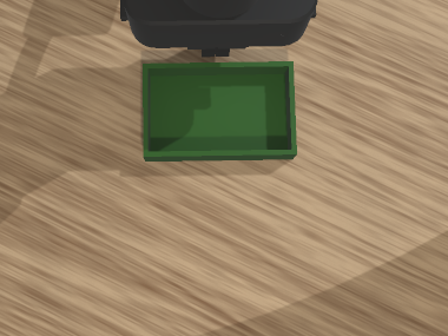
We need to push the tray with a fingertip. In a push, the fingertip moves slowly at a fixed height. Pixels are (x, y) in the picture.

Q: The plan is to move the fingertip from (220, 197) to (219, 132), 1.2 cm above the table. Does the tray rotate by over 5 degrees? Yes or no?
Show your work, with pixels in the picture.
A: In the picture, it goes mostly up.
The center of mass is at (218, 113).
The push's line passes through the center of mass.
Pushing up, through the center of mass, slides it with almost no turn.
Answer: No
